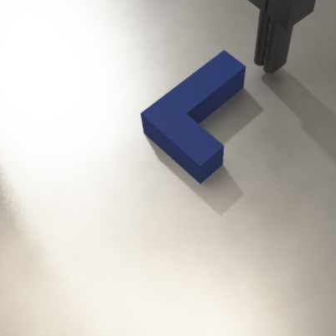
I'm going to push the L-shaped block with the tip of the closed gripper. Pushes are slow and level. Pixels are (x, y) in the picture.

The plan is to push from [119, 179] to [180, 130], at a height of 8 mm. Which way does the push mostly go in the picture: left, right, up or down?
right

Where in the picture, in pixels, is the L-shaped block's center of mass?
[194, 114]

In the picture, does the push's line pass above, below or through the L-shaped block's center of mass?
Through it

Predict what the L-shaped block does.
It slides along with almost no turn.
